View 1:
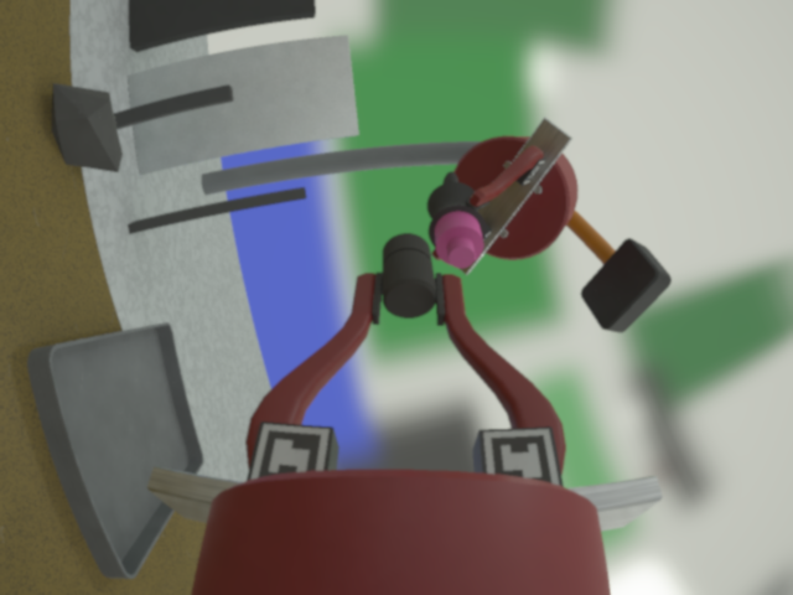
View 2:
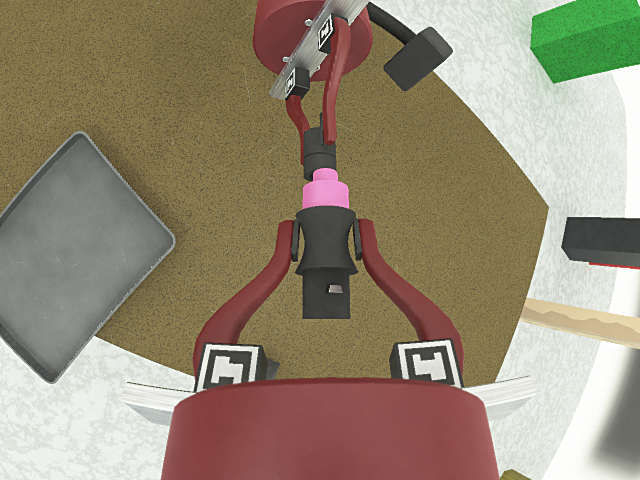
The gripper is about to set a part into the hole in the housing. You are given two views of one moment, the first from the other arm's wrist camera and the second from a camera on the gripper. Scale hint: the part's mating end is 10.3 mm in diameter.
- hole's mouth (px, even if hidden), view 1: (406, 253)
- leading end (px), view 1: (461, 257)
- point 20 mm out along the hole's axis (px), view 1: (403, 221)
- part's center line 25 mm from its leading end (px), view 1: (456, 223)
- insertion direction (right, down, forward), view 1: [0.03, 0.66, -0.75]
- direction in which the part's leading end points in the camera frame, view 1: [-0.04, 0.63, -0.77]
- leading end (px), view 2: (325, 173)
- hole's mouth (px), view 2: (320, 176)
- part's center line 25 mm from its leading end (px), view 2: (326, 231)
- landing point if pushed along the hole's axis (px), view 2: (324, 156)
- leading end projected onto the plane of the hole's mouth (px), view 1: (465, 270)
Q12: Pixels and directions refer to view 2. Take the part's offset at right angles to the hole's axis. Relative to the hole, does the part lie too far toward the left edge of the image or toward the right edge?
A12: It lies too far toward the right edge.
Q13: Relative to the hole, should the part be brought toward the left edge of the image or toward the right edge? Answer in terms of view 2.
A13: It should be brought toward the left edge.
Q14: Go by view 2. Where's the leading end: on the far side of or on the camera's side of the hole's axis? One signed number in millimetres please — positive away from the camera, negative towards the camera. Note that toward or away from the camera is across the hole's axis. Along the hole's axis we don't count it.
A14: -22.4
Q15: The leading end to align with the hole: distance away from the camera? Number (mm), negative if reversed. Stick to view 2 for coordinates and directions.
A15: 22.4
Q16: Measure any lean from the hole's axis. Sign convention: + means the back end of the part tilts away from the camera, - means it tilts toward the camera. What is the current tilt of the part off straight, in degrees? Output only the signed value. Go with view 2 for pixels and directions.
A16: -4
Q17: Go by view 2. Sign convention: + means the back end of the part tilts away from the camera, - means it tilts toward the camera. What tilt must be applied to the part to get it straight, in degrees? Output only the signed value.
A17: +4
